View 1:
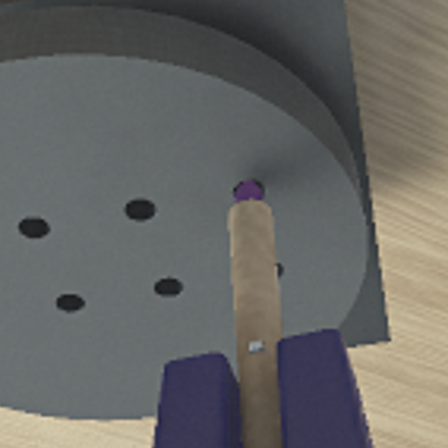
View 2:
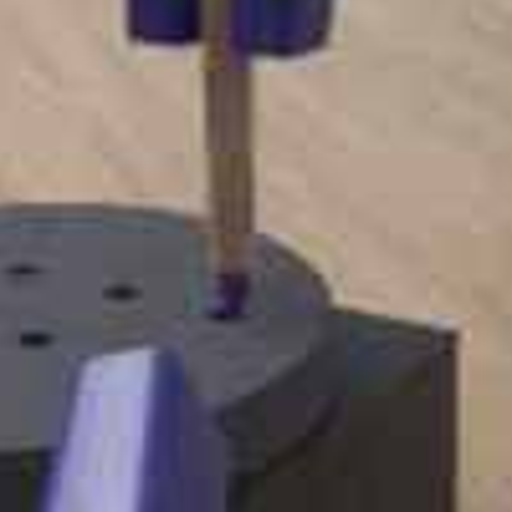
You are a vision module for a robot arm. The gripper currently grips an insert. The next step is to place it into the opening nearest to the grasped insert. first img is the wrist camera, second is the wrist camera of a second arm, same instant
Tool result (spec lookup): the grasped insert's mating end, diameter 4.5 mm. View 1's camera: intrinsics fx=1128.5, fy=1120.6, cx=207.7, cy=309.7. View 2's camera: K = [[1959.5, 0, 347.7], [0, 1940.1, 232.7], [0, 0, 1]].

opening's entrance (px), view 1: [249, 192]
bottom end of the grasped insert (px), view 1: [248, 185]
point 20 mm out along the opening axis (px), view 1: [256, 284]
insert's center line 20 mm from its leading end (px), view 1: [255, 279]
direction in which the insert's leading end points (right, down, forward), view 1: [-0.03, -0.77, 0.64]
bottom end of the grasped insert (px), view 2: [234, 306]
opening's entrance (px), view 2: [226, 314]
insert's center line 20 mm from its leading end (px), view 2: [230, 175]
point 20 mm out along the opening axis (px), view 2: [222, 183]
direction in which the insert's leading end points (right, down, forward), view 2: [0.01, 0.94, 0.34]
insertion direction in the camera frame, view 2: [0.01, 0.94, 0.34]
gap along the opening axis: 1 mm
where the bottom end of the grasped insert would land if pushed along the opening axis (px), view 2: [234, 310]
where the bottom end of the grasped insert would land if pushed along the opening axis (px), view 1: [247, 183]
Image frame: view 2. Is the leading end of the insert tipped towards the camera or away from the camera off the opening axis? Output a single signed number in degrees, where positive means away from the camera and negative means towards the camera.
0
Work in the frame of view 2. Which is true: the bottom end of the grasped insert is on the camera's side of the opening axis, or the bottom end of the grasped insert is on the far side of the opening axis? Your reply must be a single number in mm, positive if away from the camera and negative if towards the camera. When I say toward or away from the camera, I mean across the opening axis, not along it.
2
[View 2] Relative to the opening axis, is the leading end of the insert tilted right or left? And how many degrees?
0°
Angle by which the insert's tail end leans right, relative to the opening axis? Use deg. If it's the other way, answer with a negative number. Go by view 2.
0
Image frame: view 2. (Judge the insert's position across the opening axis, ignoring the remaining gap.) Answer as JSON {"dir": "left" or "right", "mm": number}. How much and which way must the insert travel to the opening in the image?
{"dir": "left", "mm": 1}
